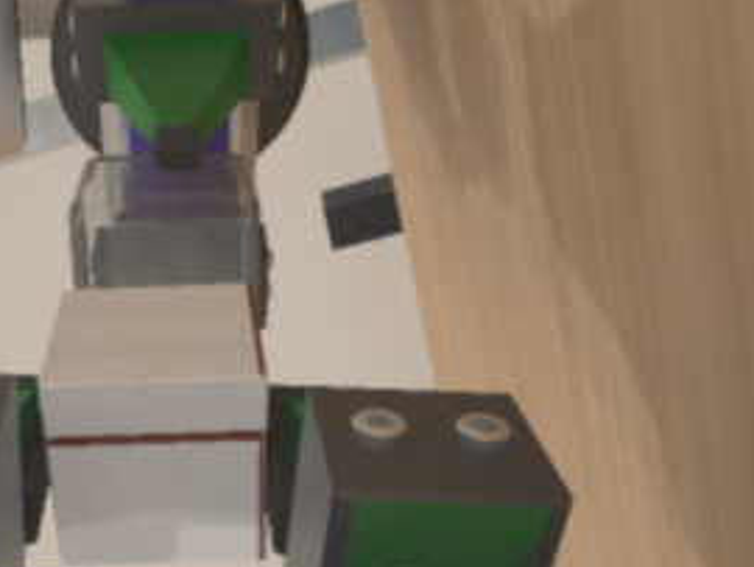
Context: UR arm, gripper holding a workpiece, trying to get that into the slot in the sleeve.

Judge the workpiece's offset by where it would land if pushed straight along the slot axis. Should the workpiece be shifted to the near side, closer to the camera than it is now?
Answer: No

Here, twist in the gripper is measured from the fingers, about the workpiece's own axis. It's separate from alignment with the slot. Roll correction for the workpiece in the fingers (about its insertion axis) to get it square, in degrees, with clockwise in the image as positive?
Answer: 4.8°
